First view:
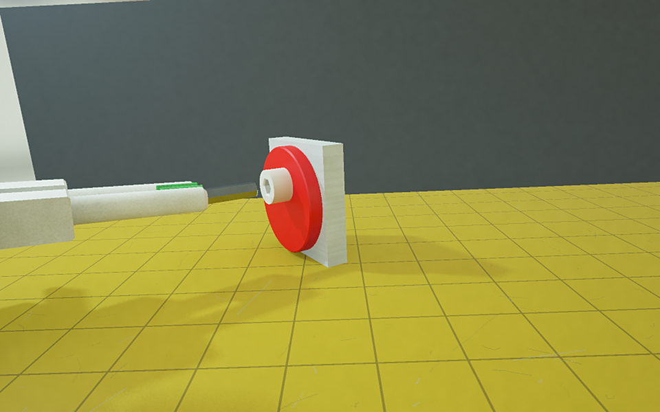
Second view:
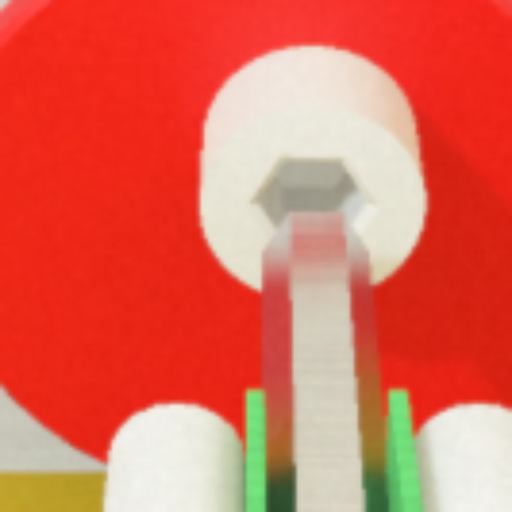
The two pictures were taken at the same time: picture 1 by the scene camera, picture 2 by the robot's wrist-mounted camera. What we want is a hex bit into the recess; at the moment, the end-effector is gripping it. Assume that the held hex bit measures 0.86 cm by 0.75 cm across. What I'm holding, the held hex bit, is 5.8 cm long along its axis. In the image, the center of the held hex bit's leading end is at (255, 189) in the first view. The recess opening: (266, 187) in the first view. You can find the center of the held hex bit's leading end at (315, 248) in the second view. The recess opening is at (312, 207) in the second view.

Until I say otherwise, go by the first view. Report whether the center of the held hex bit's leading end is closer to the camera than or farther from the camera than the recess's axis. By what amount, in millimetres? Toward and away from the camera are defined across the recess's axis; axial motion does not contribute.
0.1 mm closer

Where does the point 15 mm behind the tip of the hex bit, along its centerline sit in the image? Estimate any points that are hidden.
(228, 193)

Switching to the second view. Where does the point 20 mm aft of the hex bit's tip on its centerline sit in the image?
(322, 392)

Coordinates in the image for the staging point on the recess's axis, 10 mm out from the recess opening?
(315, 270)

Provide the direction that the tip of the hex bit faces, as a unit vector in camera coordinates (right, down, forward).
[0.01, -0.50, 0.87]

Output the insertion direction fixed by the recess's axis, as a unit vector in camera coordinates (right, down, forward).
[0.01, -0.50, 0.86]

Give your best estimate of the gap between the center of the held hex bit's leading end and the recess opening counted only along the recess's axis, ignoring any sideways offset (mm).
6.7

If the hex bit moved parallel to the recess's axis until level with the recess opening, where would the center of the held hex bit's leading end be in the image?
(313, 206)

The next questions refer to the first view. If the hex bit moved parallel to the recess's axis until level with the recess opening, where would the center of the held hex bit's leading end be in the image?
(266, 187)

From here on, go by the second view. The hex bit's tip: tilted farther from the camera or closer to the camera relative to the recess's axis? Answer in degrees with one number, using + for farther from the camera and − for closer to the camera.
0

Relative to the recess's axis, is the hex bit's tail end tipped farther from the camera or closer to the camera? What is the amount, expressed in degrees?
0°
